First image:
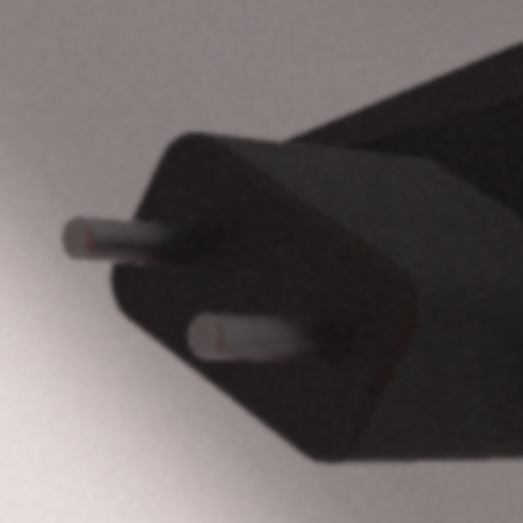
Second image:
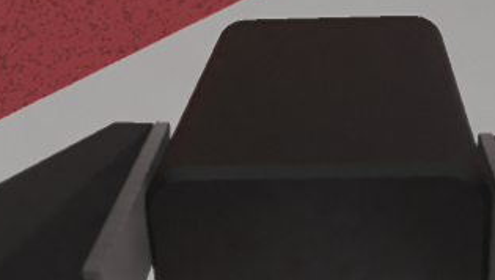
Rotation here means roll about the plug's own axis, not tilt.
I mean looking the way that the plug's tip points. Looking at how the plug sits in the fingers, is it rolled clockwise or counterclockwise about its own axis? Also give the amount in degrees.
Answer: Counterclockwise, 4.2 degrees
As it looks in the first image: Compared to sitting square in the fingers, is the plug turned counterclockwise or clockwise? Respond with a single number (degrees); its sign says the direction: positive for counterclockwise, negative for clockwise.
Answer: -4.2
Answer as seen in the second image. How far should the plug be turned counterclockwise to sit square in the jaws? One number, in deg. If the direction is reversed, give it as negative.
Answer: -4.2
